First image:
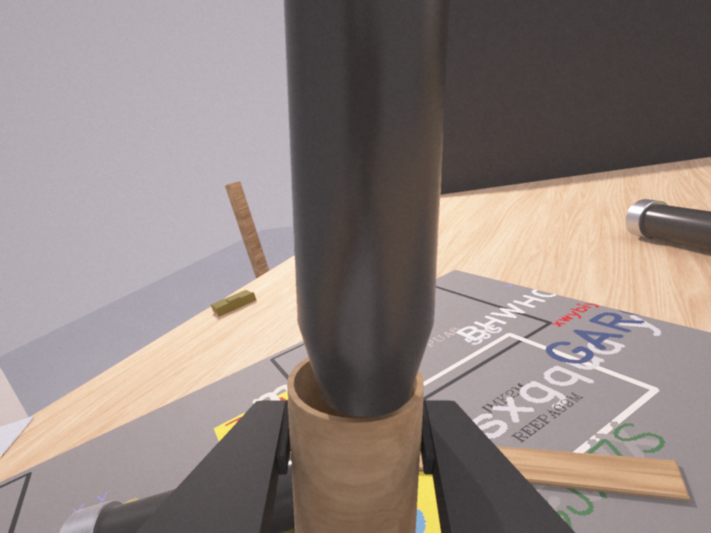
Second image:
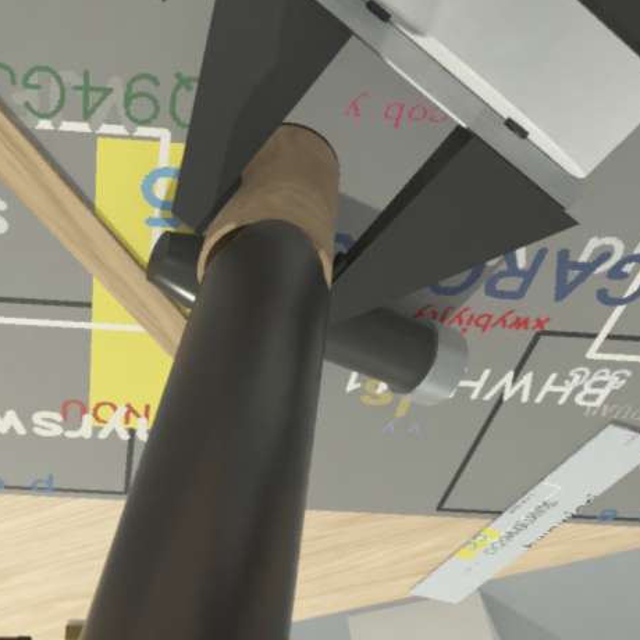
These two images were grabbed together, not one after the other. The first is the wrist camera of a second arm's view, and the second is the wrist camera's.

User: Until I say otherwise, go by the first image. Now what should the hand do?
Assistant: Swing the held peg's tail end 2° toward the viewer, pivoting on its tip. Shift the held peg 2.0 mm to the left and 5.8 mm away from the viewer. Then slide it straight in.
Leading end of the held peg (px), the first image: (365, 389)
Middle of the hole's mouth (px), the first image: (355, 379)
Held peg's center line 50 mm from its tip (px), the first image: (365, 118)
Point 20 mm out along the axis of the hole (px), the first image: (355, 289)
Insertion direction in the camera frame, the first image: [0.00, 0.95, 0.30]
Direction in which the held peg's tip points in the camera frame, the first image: [0.00, 0.96, 0.27]
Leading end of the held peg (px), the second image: (273, 256)
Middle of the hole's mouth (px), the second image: (263, 276)
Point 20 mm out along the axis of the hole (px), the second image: (252, 330)
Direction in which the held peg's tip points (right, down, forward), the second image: [0.23, -0.63, 0.74]
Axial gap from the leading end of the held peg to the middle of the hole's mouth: 1.3 mm
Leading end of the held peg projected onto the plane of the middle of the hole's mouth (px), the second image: (273, 253)
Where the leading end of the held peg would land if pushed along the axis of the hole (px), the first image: (365, 395)
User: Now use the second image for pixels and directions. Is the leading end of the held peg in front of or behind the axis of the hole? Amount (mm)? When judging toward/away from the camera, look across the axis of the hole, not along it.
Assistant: In front, 6.0 mm
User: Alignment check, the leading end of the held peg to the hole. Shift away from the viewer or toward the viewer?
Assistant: Away
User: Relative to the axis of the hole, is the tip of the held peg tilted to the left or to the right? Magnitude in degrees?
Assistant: Right, 1°
